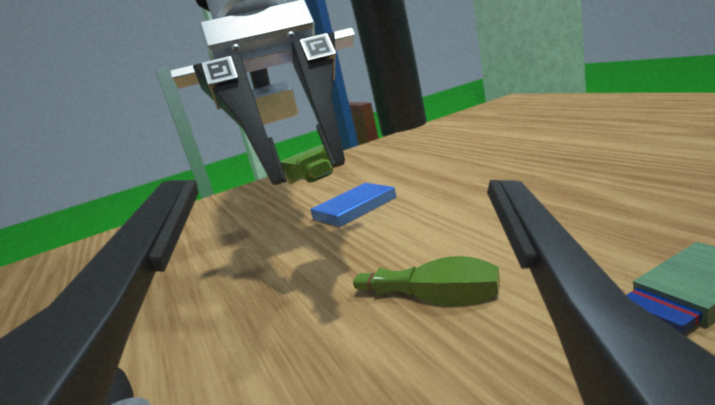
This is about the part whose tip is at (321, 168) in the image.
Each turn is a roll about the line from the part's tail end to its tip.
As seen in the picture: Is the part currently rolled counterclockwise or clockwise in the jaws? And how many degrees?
counterclockwise, 6 deg

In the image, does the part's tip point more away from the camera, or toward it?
toward
